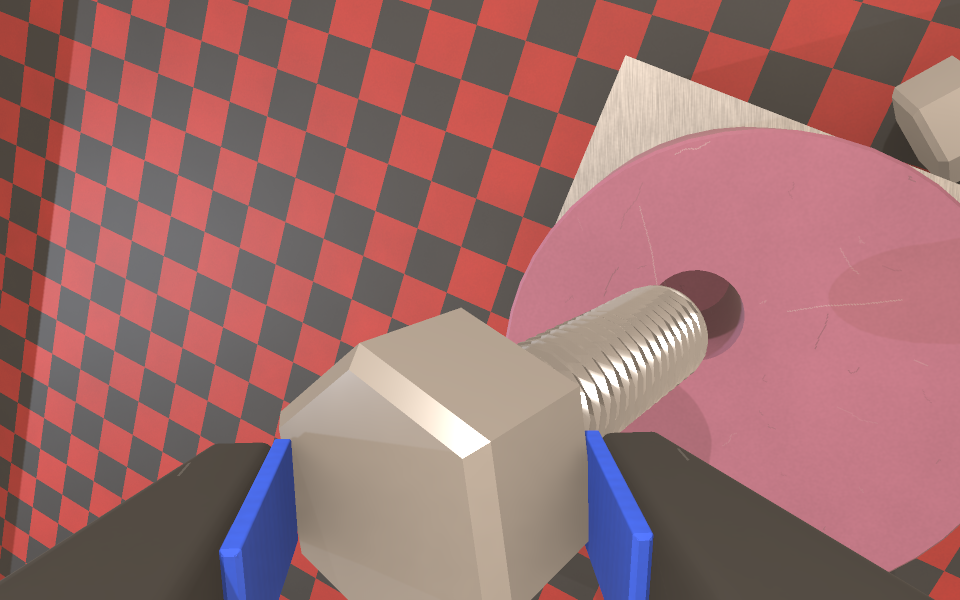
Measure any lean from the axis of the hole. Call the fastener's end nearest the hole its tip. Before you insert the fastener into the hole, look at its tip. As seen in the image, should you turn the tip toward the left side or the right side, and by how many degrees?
The left side, 21 degrees
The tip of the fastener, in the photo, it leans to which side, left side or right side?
right
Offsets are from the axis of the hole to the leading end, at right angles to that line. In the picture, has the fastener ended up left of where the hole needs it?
Yes
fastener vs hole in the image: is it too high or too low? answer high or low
high
